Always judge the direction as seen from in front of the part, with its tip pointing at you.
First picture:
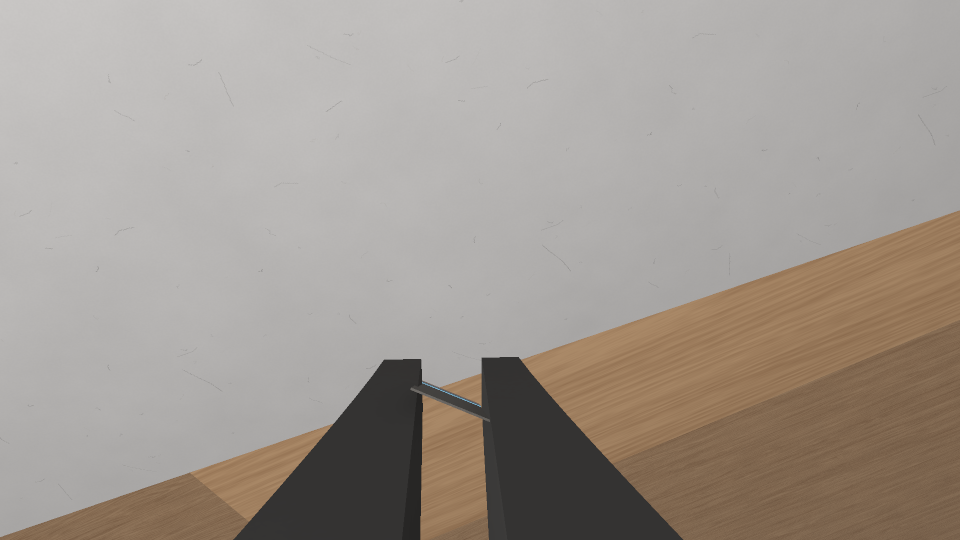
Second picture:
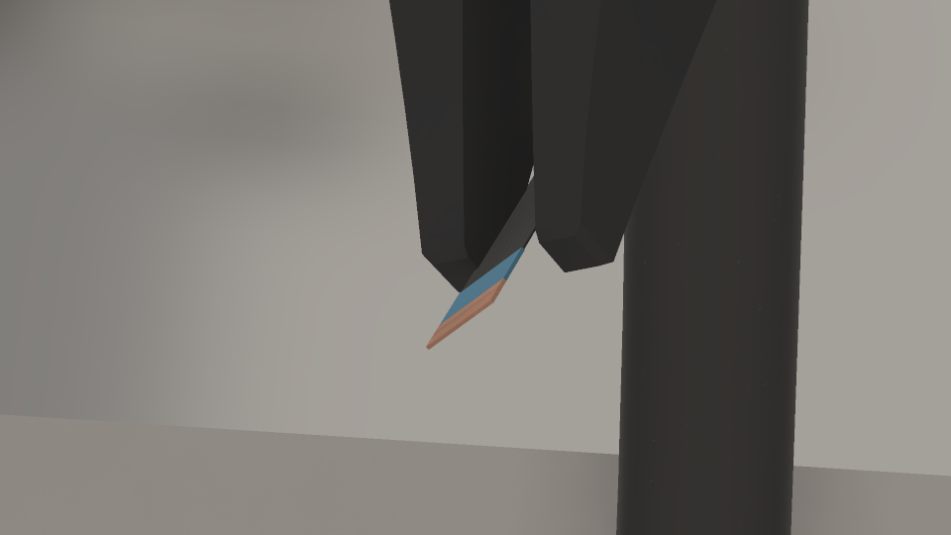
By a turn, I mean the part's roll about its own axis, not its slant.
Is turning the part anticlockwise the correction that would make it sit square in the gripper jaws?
no
